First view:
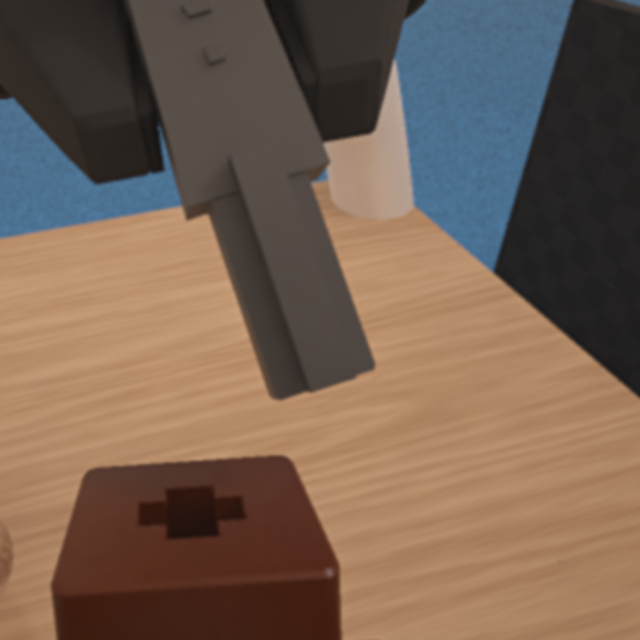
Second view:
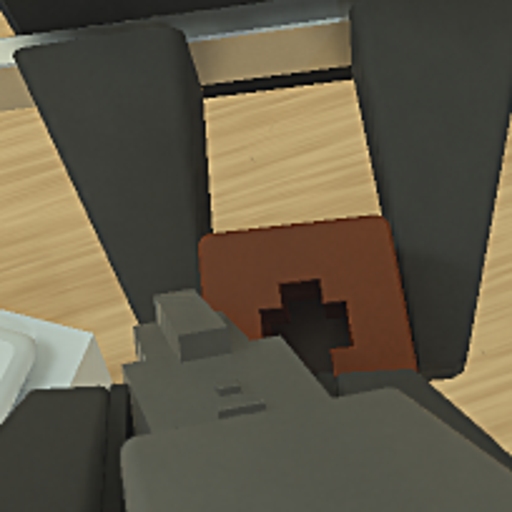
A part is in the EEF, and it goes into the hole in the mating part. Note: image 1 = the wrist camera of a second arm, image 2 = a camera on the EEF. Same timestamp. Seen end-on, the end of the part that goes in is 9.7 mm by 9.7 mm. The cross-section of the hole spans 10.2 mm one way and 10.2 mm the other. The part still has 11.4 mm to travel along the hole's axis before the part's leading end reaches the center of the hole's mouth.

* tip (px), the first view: [322, 385]
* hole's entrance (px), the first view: [190, 509]
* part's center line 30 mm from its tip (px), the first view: [222, 97]
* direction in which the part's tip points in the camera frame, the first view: [0.31, 0.95, -0.10]
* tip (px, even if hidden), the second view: [179, 339]
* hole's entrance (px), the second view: [305, 328]
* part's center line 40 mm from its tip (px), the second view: [251, 459]
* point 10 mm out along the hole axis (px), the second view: [302, 319]
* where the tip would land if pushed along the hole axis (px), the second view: [194, 346]
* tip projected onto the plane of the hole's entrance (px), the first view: [325, 496]
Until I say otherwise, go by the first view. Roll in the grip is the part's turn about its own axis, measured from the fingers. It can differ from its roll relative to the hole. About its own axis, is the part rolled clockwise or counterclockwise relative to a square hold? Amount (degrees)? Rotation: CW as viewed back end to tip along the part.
counterclockwise, 5°
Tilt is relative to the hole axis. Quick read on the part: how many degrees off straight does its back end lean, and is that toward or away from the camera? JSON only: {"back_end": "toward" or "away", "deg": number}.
{"back_end": "away", "deg": 14}
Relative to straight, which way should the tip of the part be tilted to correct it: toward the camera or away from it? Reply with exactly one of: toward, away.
away
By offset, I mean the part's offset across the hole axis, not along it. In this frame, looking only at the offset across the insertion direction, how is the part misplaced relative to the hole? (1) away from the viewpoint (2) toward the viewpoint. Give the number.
1
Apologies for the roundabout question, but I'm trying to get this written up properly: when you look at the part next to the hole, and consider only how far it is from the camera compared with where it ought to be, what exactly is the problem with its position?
It's too far from the camera
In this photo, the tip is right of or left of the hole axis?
right
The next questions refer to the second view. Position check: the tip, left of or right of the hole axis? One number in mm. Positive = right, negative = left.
-13.2
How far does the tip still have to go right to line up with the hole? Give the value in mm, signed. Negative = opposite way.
13.2
